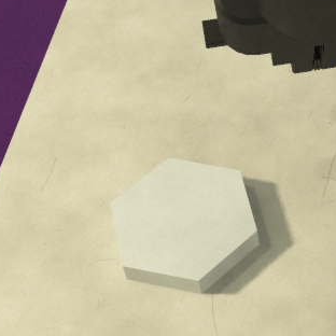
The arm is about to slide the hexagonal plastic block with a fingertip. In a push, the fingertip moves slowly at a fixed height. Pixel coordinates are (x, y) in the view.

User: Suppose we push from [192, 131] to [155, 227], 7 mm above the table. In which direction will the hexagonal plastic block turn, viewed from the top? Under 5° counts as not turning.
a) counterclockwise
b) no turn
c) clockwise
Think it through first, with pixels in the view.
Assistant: In the view, it goes mostly down.
The center of mass is at [184, 223].
The push's line passes left of the center of mass.
Pushing down, left of the center of mass, turns it counterclockwise.
Answer: a
